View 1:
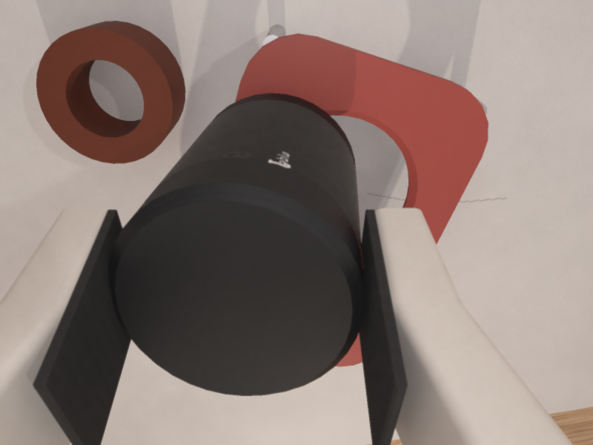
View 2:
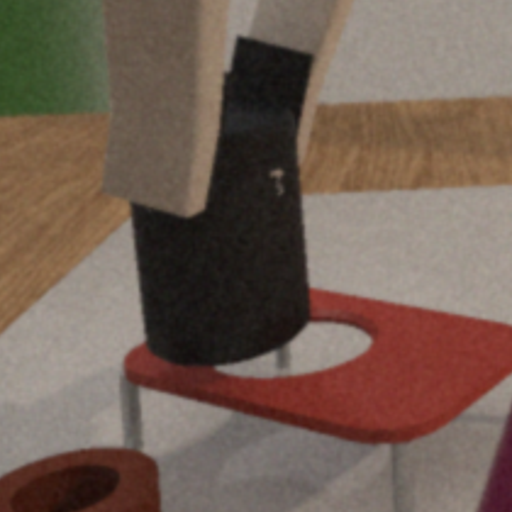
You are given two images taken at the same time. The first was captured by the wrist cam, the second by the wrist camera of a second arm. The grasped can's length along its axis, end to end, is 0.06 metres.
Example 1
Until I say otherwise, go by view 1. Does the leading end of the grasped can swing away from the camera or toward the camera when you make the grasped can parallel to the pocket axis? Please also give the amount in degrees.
Toward, 1°

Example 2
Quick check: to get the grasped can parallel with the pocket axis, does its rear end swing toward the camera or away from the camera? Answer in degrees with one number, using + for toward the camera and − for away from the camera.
-1

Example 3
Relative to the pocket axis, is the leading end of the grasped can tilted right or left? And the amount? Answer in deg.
Right, 3°

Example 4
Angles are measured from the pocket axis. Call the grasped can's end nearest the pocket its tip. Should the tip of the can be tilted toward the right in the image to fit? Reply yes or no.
no

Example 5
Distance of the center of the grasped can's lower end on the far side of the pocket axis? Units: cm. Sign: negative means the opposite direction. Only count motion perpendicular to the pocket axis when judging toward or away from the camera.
-1.0

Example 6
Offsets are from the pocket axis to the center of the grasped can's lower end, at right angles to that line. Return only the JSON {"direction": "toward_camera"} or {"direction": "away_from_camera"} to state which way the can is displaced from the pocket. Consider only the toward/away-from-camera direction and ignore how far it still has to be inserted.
{"direction": "toward_camera"}

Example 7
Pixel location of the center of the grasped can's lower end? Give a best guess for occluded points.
(276, 171)

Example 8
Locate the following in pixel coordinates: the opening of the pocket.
(333, 191)

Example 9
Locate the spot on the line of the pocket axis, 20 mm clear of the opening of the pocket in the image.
(337, 224)

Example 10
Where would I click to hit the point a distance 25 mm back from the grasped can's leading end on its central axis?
(263, 212)

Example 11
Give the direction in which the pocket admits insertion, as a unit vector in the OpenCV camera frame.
[0.03, -0.47, 0.88]

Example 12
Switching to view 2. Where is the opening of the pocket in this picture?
(292, 340)

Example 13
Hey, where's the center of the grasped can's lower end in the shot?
(231, 333)

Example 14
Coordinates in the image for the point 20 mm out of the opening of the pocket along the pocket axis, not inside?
(289, 272)

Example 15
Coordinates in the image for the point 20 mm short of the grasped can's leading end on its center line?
(224, 263)

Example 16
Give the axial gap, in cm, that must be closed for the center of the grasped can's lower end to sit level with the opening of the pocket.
0.8 cm

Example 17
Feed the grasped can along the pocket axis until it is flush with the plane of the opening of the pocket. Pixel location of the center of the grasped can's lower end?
(232, 362)

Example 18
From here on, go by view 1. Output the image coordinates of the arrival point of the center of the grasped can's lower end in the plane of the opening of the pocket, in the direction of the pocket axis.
(277, 159)

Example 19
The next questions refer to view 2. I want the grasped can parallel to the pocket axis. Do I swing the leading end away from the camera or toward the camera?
Toward

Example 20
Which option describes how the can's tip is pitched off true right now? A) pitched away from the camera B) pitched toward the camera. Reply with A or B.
A

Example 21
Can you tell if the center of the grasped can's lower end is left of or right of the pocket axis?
Left
